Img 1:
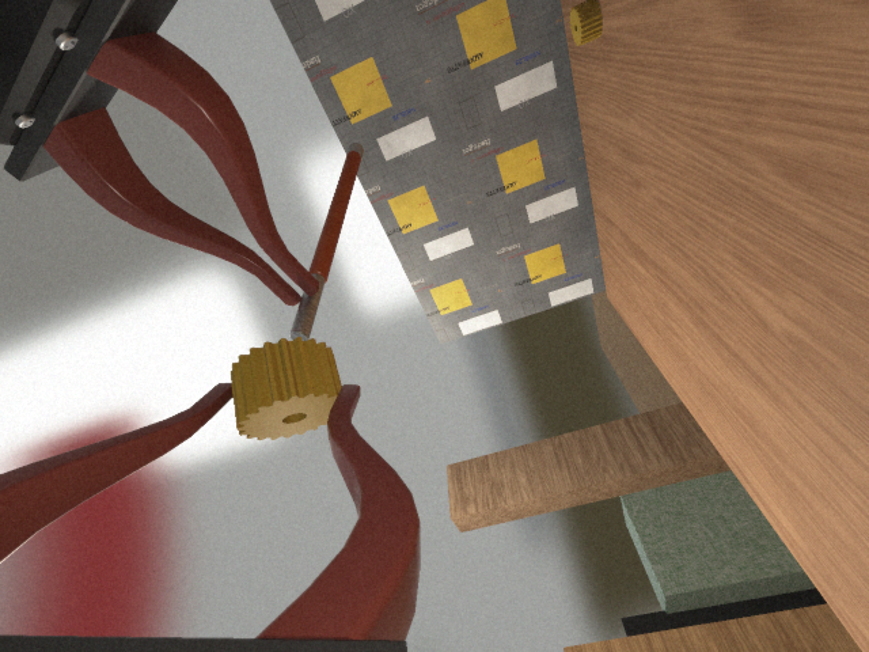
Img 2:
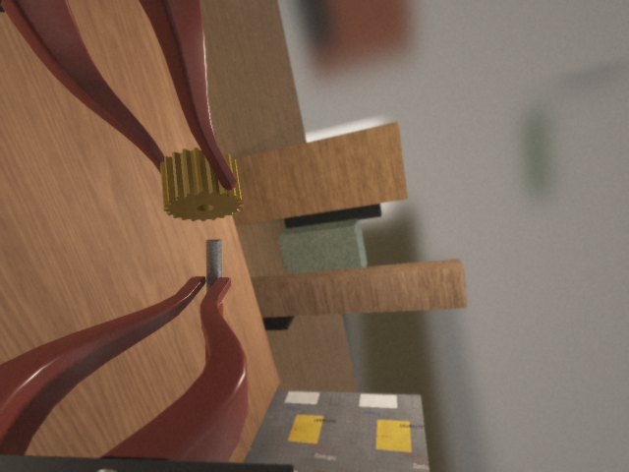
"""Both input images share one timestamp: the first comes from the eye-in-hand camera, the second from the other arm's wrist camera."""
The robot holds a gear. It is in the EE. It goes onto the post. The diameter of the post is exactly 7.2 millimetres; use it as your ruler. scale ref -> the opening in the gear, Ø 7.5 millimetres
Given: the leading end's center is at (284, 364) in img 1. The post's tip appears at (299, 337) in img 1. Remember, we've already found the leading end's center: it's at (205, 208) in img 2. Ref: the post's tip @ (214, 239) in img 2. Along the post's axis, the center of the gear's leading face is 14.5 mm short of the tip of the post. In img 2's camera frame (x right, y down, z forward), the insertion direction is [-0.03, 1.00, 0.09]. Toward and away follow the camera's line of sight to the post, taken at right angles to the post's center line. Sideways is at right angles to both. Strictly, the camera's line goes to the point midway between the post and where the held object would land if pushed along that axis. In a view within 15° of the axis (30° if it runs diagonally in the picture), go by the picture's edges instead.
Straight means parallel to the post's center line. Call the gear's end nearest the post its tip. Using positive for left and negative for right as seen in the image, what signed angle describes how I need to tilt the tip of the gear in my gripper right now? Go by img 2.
6°

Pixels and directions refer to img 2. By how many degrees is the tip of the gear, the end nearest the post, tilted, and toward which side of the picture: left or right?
6° to the right

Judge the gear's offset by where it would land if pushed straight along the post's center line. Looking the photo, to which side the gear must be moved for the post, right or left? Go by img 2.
Right

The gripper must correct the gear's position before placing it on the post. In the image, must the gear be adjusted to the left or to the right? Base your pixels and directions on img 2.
To the right

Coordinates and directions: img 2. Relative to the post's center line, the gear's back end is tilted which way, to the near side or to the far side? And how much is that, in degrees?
far side, 23°

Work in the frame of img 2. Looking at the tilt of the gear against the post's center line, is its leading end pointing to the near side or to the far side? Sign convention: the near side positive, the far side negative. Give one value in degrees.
23

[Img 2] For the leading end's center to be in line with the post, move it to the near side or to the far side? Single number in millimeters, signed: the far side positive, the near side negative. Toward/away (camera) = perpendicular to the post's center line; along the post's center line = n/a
2.7

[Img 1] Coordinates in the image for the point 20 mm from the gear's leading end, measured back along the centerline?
(294, 417)

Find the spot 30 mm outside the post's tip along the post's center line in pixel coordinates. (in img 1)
(276, 411)

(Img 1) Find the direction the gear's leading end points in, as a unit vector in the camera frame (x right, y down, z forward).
[-0.34, -0.82, 0.47]

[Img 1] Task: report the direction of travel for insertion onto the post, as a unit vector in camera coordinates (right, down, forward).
[0.04, -0.79, 0.61]

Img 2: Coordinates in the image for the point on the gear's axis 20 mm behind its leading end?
(200, 168)

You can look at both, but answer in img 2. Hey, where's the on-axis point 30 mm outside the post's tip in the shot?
(214, 174)

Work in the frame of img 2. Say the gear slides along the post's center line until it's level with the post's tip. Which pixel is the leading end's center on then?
(205, 240)

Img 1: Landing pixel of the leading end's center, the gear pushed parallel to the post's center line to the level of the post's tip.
(295, 330)
